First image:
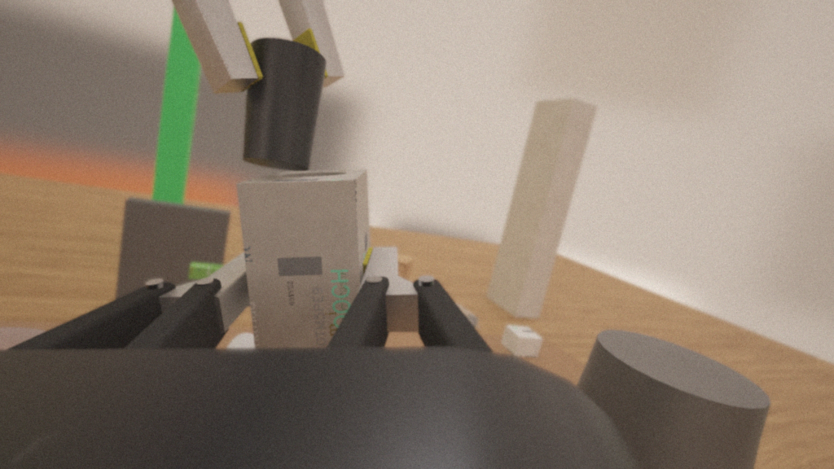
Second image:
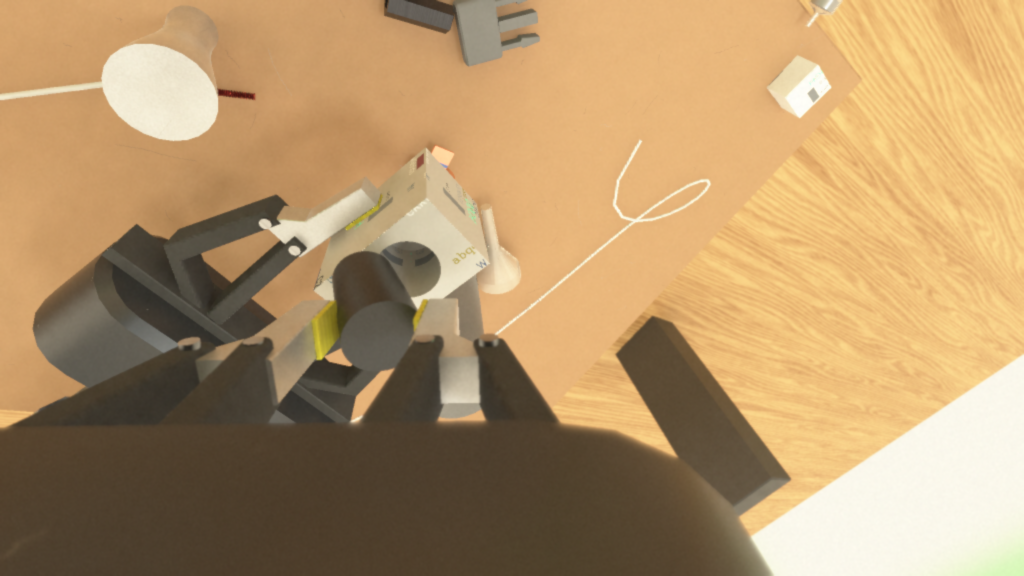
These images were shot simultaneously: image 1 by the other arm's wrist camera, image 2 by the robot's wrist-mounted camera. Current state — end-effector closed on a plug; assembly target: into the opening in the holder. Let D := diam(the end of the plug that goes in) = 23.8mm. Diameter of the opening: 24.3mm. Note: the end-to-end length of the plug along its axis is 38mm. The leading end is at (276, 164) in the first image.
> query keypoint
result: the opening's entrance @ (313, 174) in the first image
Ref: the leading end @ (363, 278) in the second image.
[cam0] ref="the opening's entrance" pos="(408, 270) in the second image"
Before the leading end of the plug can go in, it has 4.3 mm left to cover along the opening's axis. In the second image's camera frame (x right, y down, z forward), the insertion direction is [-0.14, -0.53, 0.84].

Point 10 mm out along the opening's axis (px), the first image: (311, 146)
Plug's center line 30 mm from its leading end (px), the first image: (286, 77)
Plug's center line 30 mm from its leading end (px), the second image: (379, 323)
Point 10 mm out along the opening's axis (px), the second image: (407, 284)
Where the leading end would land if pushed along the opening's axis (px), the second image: (364, 272)
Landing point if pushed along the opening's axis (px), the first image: (277, 177)
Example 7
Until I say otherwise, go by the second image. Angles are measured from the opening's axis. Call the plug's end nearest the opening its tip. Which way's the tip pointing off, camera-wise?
Away from the camera.
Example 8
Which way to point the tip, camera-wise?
Toward the camera.
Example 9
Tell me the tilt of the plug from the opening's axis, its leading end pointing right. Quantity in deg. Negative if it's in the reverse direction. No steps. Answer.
-14
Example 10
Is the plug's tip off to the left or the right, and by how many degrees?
The left, 14°
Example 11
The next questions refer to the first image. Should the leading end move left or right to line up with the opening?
Right
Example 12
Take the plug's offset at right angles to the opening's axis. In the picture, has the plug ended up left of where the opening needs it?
Yes
